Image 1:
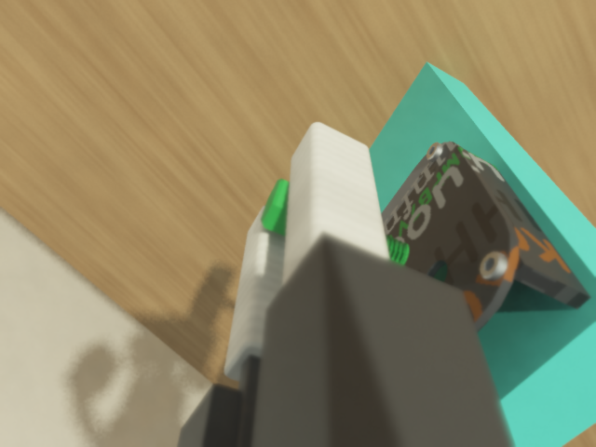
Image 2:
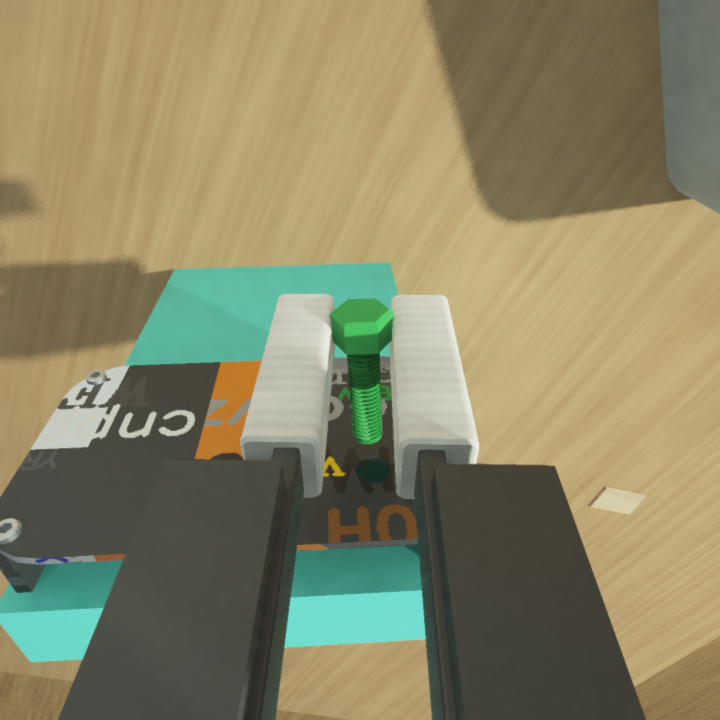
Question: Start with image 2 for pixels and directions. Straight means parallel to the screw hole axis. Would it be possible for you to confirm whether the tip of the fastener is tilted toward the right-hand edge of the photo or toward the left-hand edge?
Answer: It is tilted toward the right-hand edge.

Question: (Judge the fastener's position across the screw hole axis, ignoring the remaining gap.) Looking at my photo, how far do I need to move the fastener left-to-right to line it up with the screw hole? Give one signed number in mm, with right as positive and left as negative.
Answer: +1 mm

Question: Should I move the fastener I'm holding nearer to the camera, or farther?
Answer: I should move it nearer.
